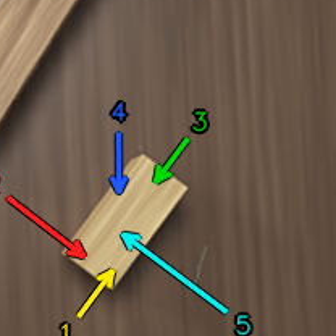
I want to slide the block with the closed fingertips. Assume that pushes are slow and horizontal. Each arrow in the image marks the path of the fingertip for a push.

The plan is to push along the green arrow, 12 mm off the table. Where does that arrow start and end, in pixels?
From (186, 140) to (156, 180)

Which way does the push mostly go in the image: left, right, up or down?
down

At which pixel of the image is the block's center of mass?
(122, 221)

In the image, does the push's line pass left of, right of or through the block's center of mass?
Through it

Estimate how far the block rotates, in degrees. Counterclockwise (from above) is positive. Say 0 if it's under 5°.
0
